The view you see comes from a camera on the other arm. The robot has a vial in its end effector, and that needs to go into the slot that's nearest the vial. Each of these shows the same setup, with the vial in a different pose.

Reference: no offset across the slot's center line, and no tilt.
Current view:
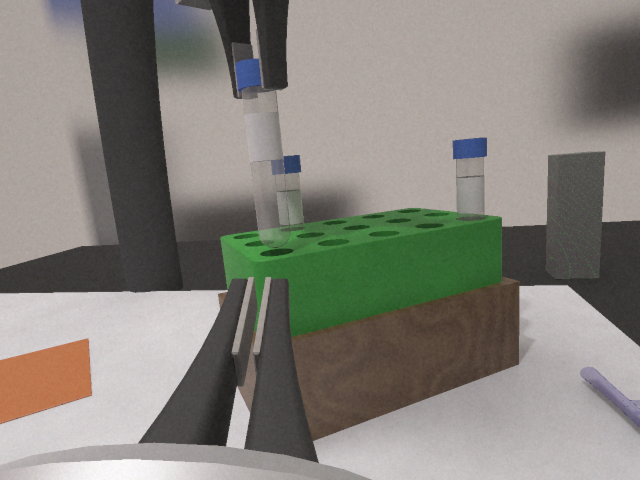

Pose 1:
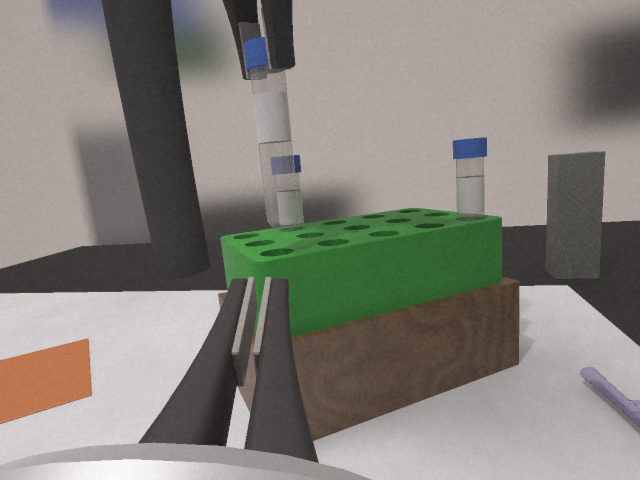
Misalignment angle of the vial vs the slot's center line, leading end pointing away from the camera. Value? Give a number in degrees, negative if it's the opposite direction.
0
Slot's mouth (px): [276, 252]

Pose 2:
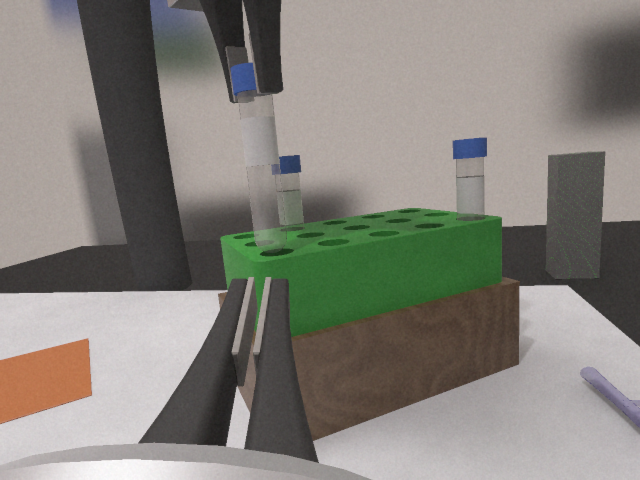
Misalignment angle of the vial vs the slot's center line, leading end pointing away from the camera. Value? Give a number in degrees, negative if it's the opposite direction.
0
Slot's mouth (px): [276, 252]

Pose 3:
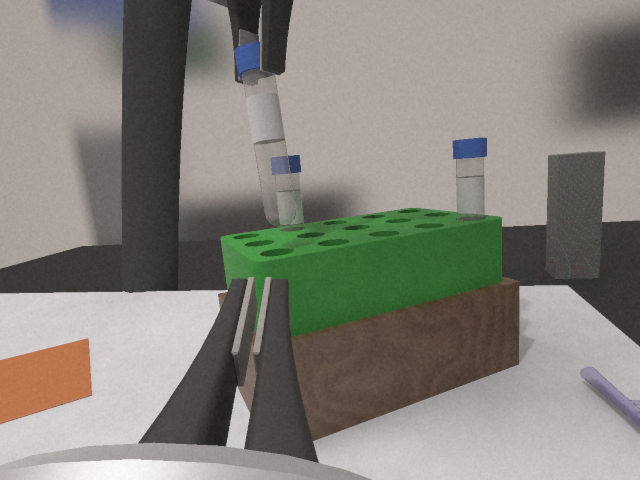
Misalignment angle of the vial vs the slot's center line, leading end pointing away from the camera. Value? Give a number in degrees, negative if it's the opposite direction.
-4
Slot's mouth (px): [276, 252]

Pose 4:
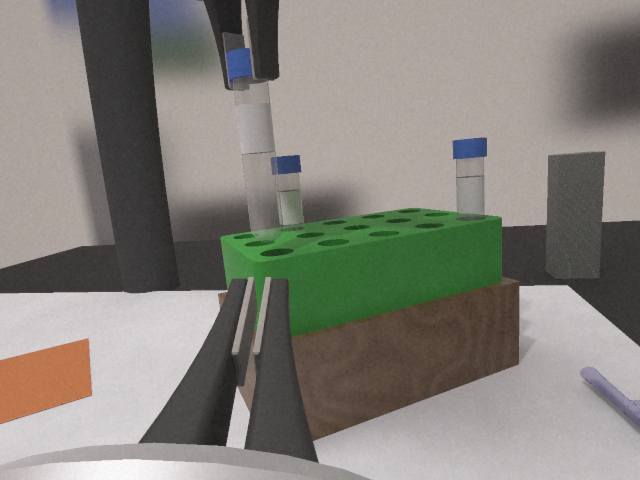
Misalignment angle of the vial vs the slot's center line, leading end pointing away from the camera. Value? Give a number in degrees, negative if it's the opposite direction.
0
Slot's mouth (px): [276, 252]

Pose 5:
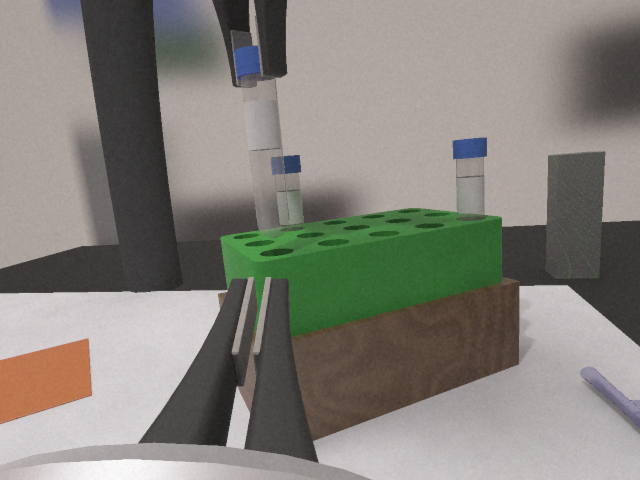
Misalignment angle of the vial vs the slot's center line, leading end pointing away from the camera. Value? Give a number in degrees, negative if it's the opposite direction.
0
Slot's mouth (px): [276, 252]

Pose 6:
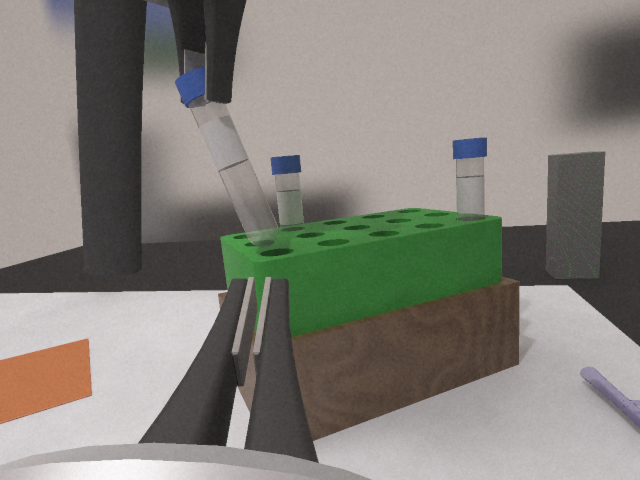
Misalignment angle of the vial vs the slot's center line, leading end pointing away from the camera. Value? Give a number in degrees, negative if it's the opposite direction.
-3
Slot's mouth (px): [276, 252]

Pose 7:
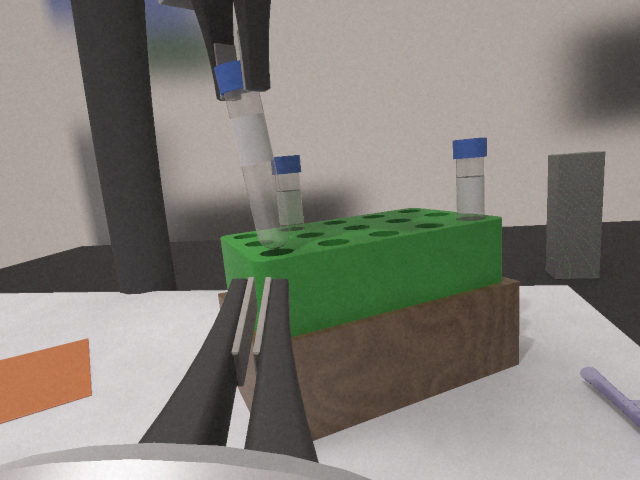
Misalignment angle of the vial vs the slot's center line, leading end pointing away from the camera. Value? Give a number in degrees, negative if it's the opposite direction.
3
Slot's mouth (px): [276, 252]
